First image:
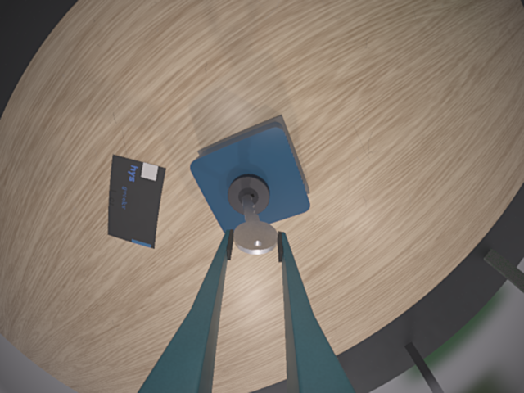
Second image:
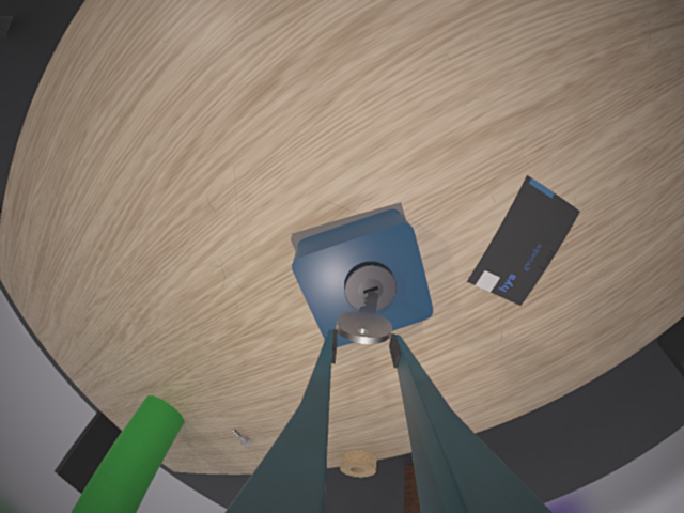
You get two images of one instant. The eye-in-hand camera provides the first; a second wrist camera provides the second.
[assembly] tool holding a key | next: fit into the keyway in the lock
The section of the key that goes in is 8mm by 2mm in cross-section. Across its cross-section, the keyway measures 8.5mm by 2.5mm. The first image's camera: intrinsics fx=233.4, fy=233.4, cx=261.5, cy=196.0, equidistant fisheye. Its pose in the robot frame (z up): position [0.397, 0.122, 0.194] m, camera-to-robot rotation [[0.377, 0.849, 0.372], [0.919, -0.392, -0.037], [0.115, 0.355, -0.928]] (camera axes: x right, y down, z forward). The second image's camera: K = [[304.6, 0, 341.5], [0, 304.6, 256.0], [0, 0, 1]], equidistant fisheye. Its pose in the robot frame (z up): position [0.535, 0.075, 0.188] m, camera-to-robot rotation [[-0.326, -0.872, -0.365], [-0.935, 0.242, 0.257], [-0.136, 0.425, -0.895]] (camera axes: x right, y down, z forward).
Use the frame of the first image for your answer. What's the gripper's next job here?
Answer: Tilt the key's tail end 13° left and 5° towards the camera, pivoting on its leading end. Turn it 25° counterclockwise, as seen from its tail end. Move the key 0.8 mm right and 1.1 mm away from the camera. Then slide it straight in.
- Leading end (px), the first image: (247, 195)
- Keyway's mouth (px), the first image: (248, 197)
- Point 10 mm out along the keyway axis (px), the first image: (246, 203)
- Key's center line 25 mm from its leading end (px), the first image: (251, 218)
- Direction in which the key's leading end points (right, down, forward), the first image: [-0.16, -0.53, 0.83]
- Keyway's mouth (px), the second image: (370, 290)
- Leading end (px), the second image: (371, 292)
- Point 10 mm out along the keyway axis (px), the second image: (373, 299)
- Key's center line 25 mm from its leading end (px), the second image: (367, 311)
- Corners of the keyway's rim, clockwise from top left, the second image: (362, 290), (377, 285), (378, 289), (364, 294)
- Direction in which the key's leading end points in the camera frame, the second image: [0.17, -0.24, 0.96]
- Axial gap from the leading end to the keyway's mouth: 0.5 mm
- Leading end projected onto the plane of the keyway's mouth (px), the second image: (371, 292)
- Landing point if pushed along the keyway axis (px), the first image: (247, 195)

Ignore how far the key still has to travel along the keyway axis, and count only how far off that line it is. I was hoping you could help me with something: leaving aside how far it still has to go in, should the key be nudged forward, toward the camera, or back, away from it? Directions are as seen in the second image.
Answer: forward

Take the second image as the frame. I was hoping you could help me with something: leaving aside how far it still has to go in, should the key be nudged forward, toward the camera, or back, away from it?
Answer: forward
